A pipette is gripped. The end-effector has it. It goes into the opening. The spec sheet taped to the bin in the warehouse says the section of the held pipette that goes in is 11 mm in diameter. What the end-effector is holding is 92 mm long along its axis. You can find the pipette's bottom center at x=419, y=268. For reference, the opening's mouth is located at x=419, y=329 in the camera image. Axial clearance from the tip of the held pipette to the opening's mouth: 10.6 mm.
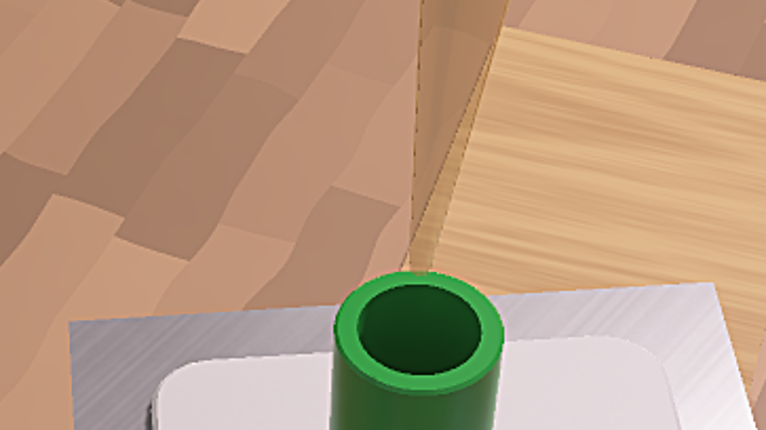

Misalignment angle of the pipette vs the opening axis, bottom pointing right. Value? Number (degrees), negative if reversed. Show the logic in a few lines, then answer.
Bottom at x=419, y=268
30 mm back along its center line: x=457, y=42
If it were straight, that would be at x=439, y=37
The difference has a component of 18.3 px right
At about 10.99 px/mm, that's 18.3 / 10.99 = 1.7 mm
Its upper end leans asin(1.7 / 30) = 3° that way, so its bottom points left
Answer: -3
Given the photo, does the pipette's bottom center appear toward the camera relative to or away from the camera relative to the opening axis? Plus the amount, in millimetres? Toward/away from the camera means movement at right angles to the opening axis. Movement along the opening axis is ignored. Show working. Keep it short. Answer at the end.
Bottom at x=419, y=268, opening at x=419, y=329
Gap along the axis ≈ 10.6 mm
Pushed straight in, it lands at x=413, y=338
Its miss has a component of 10.1 px toward the camera
Scale that way ≈ 6.98 px/mm
Offset = 10.1 / 6.98 = 1.4 mm
Answer: Toward, 1.4 mm
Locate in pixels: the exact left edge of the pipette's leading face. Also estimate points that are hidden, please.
x=409, y=266
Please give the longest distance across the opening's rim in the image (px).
125 px
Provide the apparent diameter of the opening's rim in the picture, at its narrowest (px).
91 px
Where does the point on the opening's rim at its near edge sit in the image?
x=415, y=375
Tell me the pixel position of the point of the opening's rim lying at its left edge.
x=357, y=324
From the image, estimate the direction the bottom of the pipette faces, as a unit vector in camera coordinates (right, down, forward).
[-0.05, 0.61, 0.79]
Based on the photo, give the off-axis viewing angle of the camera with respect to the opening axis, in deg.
43 degrees
